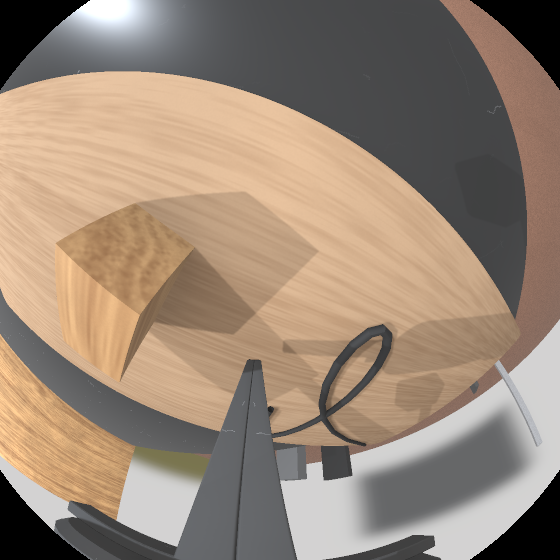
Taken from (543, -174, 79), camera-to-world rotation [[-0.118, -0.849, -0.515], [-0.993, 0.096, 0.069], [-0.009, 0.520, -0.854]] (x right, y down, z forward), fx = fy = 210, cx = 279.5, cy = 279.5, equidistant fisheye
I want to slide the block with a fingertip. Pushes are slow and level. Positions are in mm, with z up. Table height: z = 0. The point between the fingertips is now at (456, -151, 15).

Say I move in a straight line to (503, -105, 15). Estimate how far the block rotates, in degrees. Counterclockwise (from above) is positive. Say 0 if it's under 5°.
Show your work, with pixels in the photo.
The push goes from (254, 364) to (139, 297).
In the photo, it goes mostly left.
The center of mass is at (118, 297). Projected to the push's height, it's at (126, 287).
The push's line passes through the center of mass.
Pushing left, through the center of mass, slides it with almost no turn.
Answer: 0
